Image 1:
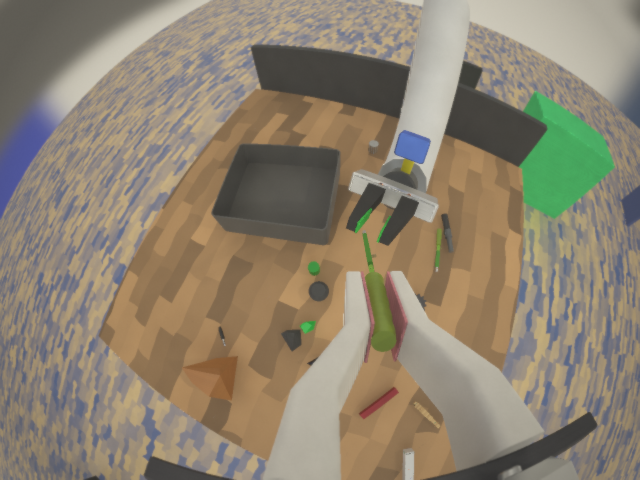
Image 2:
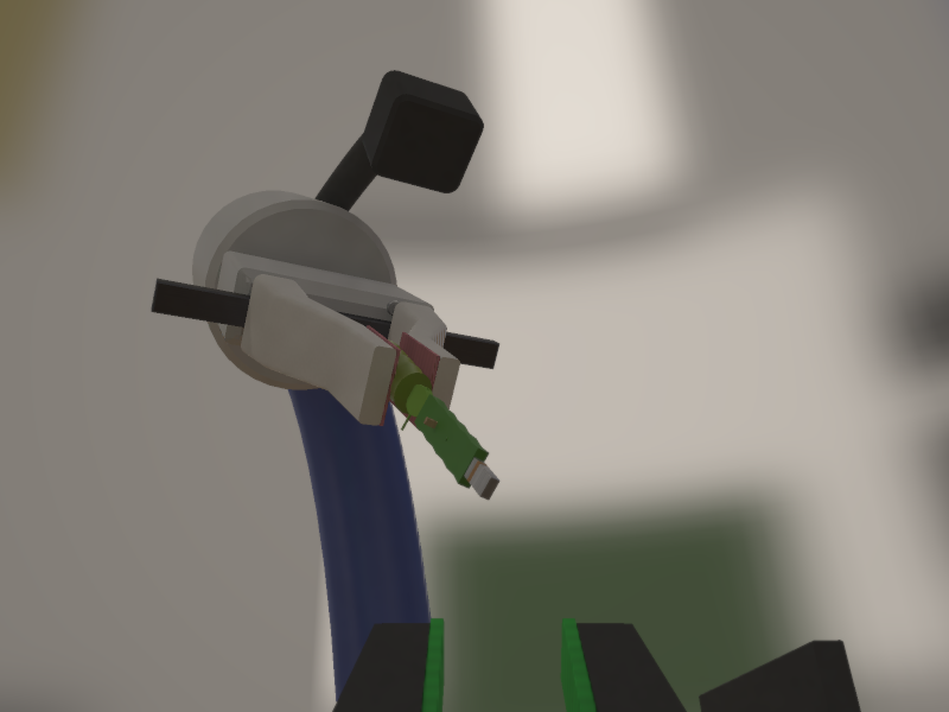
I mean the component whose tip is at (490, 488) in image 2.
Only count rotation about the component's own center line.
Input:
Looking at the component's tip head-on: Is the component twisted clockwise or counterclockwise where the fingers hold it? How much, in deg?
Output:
15.5 deg clockwise
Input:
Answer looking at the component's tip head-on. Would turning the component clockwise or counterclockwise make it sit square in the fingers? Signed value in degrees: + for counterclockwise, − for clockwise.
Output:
15.5
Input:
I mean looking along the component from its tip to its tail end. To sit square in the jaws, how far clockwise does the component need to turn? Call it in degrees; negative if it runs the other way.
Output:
-15.5
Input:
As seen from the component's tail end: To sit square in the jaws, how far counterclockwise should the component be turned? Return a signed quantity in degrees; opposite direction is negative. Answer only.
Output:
-15.5
